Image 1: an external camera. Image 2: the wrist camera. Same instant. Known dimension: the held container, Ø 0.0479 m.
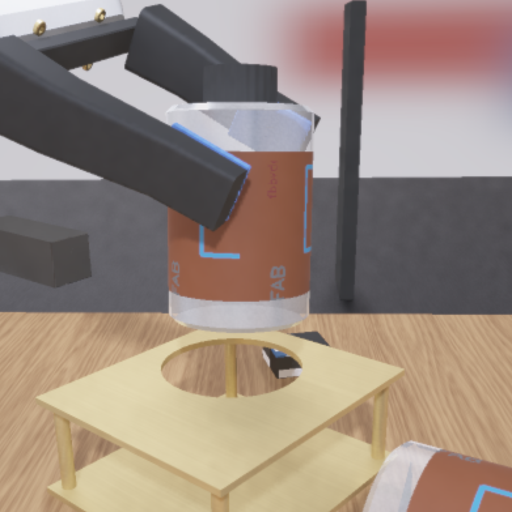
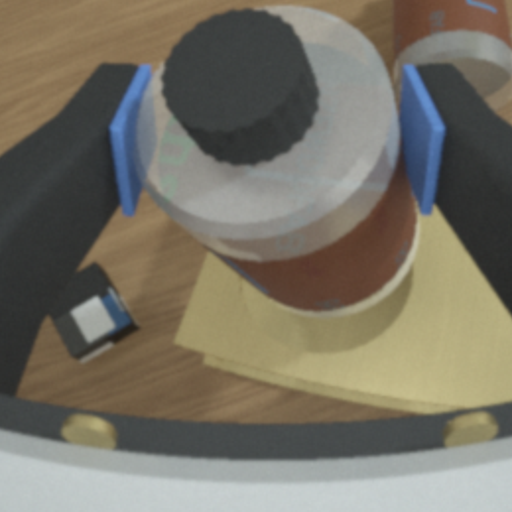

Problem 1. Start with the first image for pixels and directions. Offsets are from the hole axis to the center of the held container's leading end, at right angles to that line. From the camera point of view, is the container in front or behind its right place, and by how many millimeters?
In front, 4 mm
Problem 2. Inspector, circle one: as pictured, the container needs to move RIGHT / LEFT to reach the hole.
Left
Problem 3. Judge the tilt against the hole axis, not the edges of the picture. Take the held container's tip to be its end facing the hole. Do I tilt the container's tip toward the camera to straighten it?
No.
